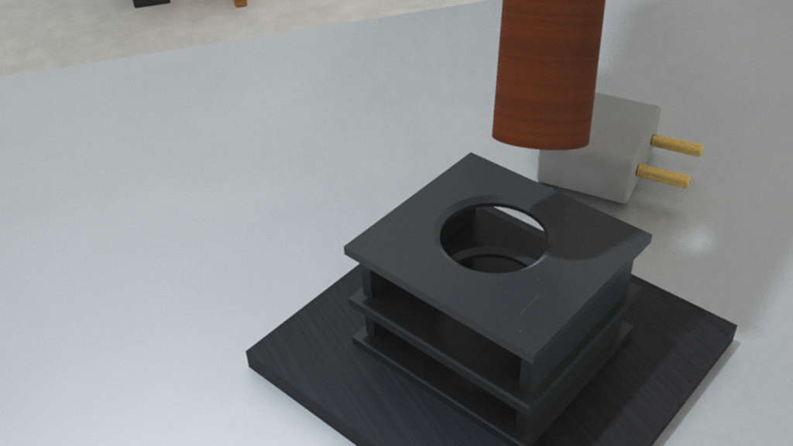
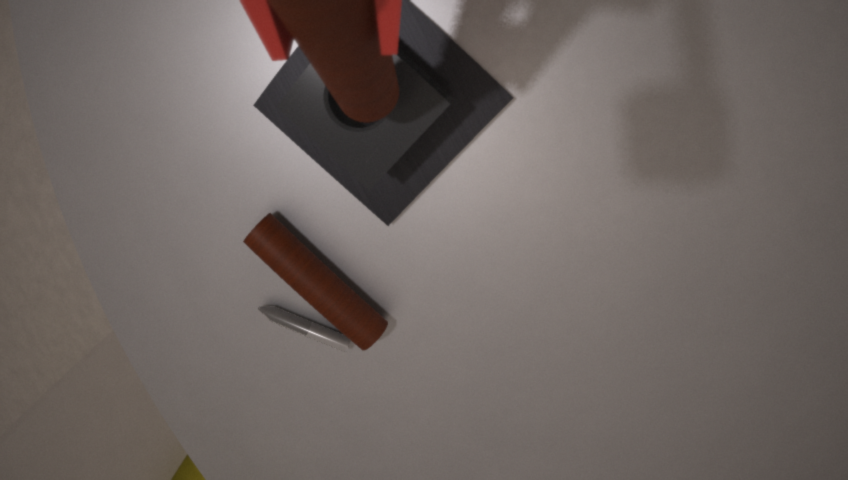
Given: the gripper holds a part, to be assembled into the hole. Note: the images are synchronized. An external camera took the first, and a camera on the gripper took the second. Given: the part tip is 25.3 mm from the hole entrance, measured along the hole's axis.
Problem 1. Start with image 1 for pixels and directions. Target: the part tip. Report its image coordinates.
(540, 138)
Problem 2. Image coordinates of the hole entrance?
(493, 232)
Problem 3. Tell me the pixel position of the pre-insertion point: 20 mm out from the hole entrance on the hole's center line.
(497, 166)
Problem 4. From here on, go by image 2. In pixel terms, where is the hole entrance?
(357, 96)
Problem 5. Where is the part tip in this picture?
(368, 92)
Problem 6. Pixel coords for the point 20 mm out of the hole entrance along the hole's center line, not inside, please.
(345, 100)
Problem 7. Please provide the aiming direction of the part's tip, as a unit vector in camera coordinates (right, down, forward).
[0.00, 0.01, 1.00]
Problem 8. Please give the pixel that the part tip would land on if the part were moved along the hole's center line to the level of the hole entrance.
(381, 89)
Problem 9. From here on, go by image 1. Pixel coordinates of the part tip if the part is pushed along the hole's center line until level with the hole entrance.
(532, 222)
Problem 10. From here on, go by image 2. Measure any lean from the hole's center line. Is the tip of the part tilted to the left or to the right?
The tip is tilted to the left.
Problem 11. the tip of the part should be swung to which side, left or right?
right
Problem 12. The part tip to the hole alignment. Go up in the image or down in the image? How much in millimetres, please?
down, 3 mm
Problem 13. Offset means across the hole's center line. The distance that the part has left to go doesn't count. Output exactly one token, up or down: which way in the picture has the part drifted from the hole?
up
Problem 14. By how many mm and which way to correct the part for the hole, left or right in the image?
10 mm left
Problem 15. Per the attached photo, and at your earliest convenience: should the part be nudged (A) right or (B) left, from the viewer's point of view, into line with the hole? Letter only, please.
B
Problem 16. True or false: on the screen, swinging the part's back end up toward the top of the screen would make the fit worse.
True
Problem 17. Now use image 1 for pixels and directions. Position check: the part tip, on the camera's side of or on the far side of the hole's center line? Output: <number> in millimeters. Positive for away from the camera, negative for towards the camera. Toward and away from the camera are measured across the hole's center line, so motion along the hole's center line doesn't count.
5
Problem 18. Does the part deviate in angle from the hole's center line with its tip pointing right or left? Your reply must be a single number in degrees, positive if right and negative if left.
-1
